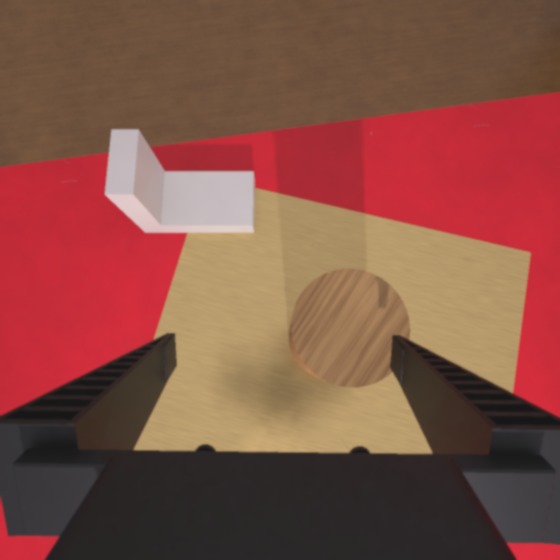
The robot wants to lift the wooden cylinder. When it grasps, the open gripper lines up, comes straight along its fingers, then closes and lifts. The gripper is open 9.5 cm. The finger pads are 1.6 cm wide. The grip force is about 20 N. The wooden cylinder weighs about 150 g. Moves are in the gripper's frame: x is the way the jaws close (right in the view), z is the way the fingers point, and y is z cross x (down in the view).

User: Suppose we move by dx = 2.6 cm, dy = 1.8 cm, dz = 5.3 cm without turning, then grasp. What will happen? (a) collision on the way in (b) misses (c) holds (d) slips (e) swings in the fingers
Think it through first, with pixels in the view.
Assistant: Open fingertips: [247, 341] and [409, 342]
Their height above the table: 5.4 cm
Way in: clear.
The fingers overlap it by 4.6 cm from their tips.
Width at the pads: 5.7 cm
Once gripped, the pads press on it head-on.
Weight: about 150 g
Center of mass: [337, 333]
The pads can hold that.
Answer: c
